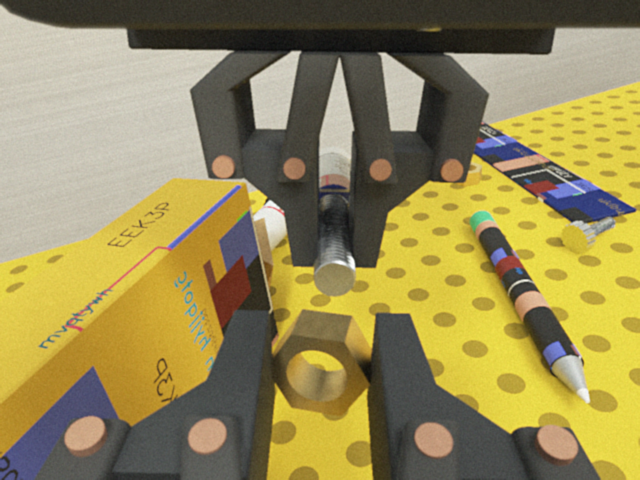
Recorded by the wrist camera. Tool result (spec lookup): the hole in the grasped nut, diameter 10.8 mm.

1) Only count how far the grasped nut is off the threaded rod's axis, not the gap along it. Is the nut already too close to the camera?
No
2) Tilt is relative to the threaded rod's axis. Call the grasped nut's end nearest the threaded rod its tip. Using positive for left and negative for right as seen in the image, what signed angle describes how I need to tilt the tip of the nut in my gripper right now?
11°
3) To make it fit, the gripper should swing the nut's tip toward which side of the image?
Left
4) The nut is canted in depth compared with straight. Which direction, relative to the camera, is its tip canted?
Away from the camera
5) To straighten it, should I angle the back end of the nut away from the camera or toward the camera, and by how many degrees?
Away from the camera, 4 degrees
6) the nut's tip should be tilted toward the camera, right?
yes
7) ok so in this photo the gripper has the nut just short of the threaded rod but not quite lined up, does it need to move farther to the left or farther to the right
farther to the right
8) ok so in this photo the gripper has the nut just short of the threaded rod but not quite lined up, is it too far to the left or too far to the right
too far to the left
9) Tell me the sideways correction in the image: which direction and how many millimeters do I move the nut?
Right, 1.8 mm
